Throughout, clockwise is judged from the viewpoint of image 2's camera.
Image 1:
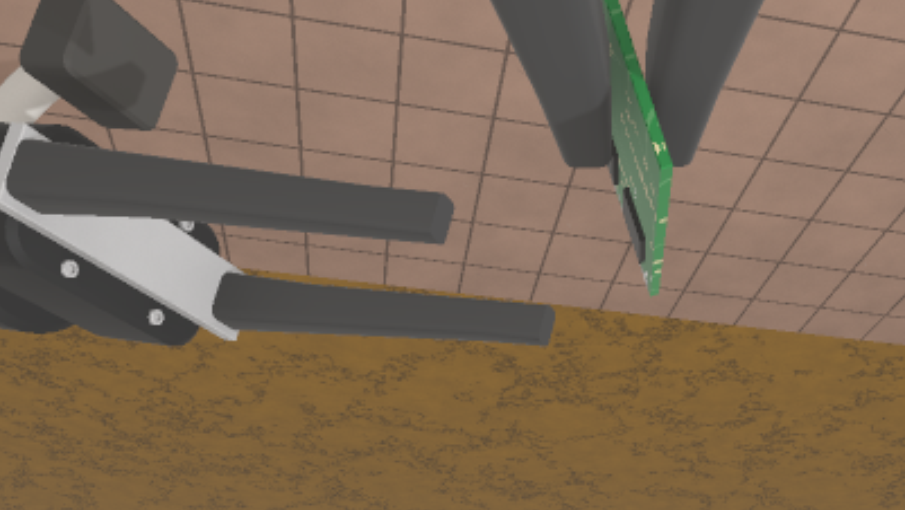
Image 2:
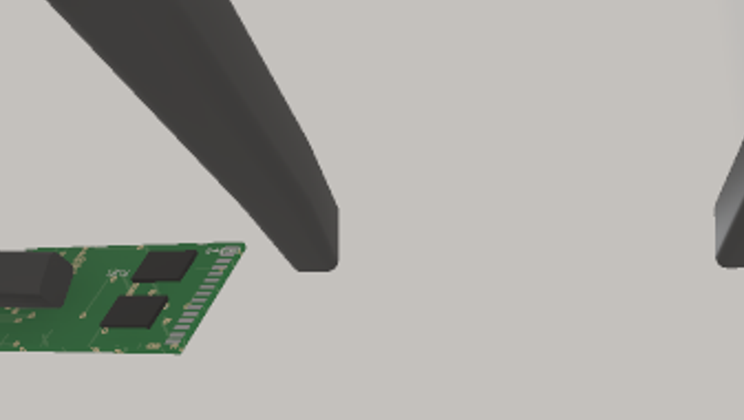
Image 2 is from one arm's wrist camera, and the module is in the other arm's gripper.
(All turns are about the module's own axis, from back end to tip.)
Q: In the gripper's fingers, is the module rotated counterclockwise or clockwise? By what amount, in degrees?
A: 18° clockwise
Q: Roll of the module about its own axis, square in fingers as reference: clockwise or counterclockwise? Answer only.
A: Clockwise
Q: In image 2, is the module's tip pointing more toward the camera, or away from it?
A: Toward
